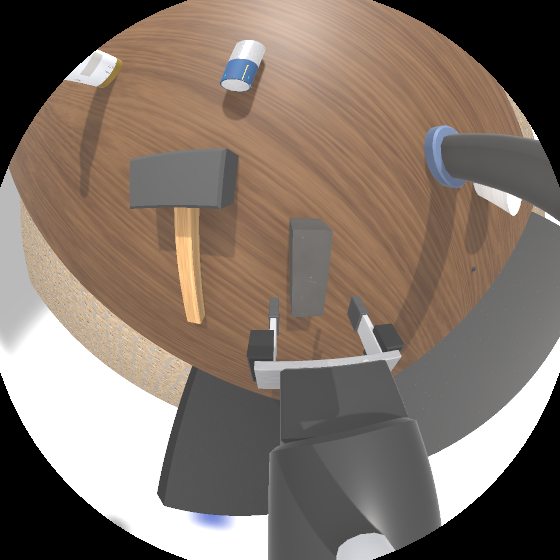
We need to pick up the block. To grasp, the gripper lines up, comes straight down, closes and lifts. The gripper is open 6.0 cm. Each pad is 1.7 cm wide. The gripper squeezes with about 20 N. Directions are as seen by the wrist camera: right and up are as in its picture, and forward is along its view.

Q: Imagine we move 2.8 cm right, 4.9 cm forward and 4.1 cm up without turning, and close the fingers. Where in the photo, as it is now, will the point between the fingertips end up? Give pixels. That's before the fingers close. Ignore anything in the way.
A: (331, 262)

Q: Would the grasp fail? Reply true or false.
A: true

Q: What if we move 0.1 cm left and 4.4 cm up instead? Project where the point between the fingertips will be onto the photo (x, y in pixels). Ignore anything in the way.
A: (314, 253)

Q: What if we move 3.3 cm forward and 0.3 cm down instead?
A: (309, 304)

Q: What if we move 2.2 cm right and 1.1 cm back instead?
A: (344, 307)

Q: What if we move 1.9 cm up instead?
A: (315, 283)
